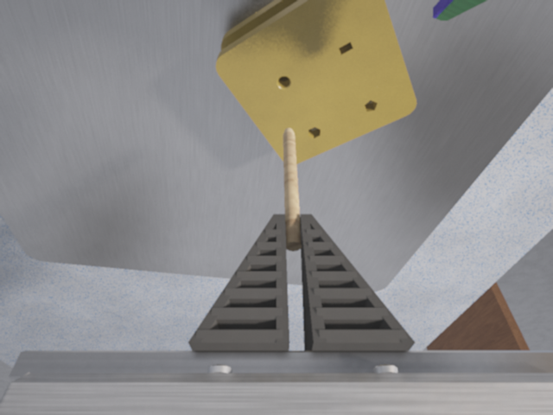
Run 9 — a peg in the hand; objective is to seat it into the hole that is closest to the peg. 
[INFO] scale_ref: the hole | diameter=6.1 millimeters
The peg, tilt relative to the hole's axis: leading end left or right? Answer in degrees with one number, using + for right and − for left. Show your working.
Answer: Leading end at [288, 131]
50 mm back along its center line: [292, 218]
If it were straight, that would be at [292, 218]
The difference has a component of 0.0 px left
At about 2.97 px/mm, that's 0.0 / 2.97 = 0.0 mm
Its rear end leans asin(0.0 / 50) = 0° that way
Answer: 0

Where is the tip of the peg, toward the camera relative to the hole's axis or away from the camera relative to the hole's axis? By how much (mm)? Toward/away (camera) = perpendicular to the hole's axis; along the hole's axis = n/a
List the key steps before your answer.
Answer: Leading end at [288, 131], hole at [283, 82]
Gap along the axis ≈ 34.4 mm
Pushed straight in, it lands at [287, 91]
Its miss has a component of 8.7 px away from the camera
Scale that way ≈ 1.87 px/mm
Offset = 8.7 / 1.87 = 4.7 mm
Answer: 4.7 mm away
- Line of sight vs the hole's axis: 27 degrees
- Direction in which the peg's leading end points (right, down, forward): [0.00, -0.74, 0.67]
